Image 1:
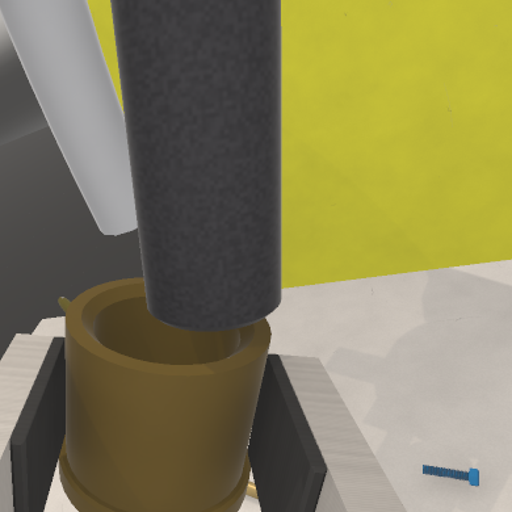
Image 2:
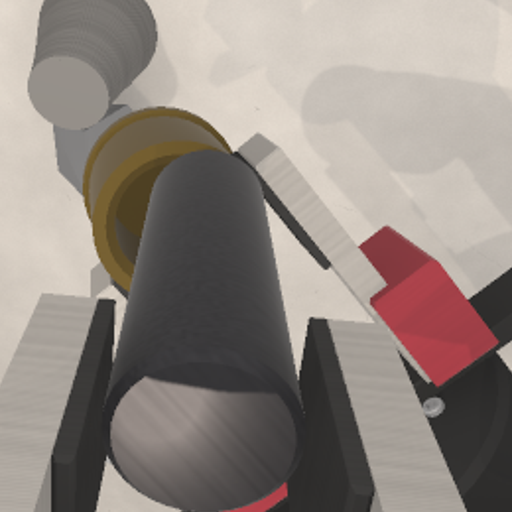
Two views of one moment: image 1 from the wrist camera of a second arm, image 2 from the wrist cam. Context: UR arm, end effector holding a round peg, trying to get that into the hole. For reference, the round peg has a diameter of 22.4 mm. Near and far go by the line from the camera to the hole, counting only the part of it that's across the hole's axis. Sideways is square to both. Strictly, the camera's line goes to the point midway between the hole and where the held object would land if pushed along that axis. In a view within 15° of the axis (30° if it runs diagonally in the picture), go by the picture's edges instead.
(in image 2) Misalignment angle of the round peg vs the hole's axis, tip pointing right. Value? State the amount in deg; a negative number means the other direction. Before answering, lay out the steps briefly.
Tip at [206, 202]
50 mm back along its center line: [204, 328]
If it were straight, that would be at [269, 303]
The difference has a component of 69.0 px left
At about 7.33 px/mm, that's 69.0 / 7.33 = 9.4 mm
Its back end leans asin(9.4 / 50) = 11° that way, so its tip points right
So: 11
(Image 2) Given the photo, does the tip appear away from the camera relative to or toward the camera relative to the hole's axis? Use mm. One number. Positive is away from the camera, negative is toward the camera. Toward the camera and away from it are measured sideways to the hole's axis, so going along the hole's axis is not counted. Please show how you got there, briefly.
Image 2: tip at [206, 202], hole at [178, 225]
Image 1: tip at [212, 305], hole at [167, 317]
Let g be the gap along the axis, d the offset away from image 2's camera, and s the offset to the right in image 2
s ≈ 7.3 mm
In image 2 it looks -1.9 mm out along the axis: 0.33 g + 0.94 d - 0.07 s = -1.9
In image 1 it looks 2.9 mm out along the axis: 0.89 g - 0.46 d - 0.07 s = 2.9
Solving: g = 2.6 mm, d = -2.4 mm
So: -2.4
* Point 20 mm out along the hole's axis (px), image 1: [178, 203]
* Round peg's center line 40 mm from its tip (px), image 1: [196, 41]
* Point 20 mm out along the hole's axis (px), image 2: [193, 259]
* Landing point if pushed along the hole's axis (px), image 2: [204, 199]
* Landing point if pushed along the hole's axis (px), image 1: [210, 318]
